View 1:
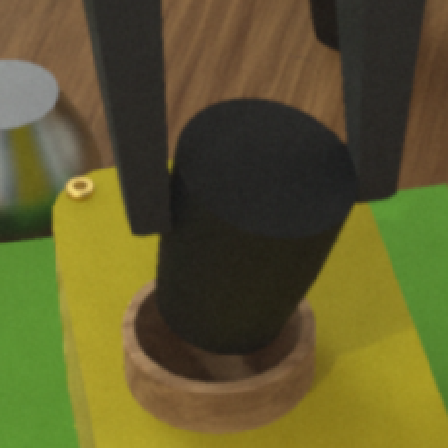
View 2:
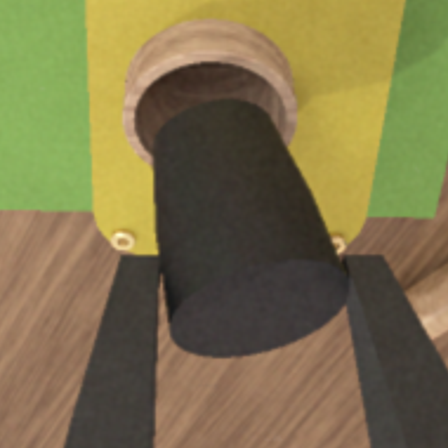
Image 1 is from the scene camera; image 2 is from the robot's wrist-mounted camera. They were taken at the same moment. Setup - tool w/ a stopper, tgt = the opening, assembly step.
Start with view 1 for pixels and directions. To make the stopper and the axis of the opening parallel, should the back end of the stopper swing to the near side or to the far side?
far side
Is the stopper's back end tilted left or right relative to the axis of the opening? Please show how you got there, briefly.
Leading end at [220, 301]
20 mm back along its center line: [252, 210]
If it were straight, that would be at [218, 195]
The difference has a component of 33.8 px right
At about 7.24 px/mm, that's 33.8 / 7.24 = 4.7 mm
Its back end leans asin(4.7 / 20) = 14° that way, so its leading end points left
=> right
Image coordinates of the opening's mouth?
[218, 323]
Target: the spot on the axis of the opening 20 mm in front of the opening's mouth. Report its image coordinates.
[216, 218]
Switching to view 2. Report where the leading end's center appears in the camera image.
[213, 139]
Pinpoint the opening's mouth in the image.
[210, 121]
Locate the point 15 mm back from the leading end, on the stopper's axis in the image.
[235, 222]
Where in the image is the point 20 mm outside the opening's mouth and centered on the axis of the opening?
[212, 216]
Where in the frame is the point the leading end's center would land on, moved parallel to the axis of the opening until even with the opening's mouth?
[212, 121]
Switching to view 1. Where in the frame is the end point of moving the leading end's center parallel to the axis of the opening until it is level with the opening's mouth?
[221, 323]
